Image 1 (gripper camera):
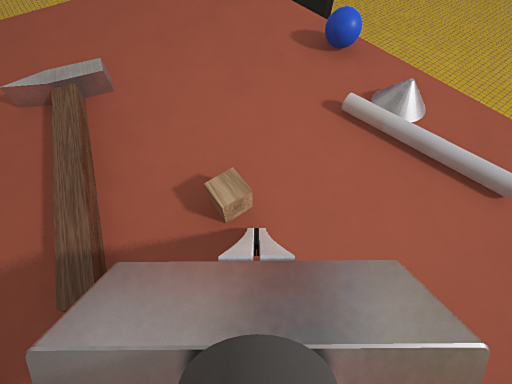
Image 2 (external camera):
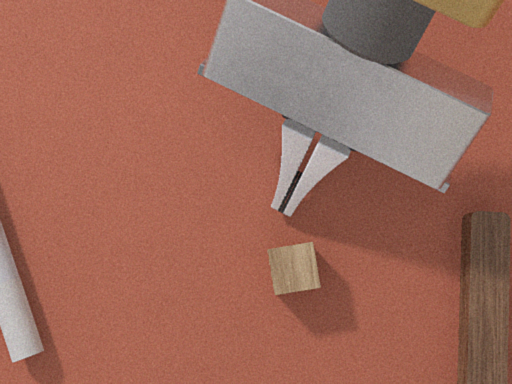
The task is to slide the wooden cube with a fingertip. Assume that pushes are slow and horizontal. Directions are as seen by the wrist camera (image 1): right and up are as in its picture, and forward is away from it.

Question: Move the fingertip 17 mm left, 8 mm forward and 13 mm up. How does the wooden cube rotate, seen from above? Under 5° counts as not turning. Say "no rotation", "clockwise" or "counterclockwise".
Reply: clockwise

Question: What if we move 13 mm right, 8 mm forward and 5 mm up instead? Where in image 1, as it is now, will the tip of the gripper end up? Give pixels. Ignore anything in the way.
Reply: [274, 223]

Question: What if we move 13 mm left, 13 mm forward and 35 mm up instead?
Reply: [238, 181]

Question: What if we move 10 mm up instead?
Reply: [256, 217]

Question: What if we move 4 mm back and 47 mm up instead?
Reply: [256, 161]
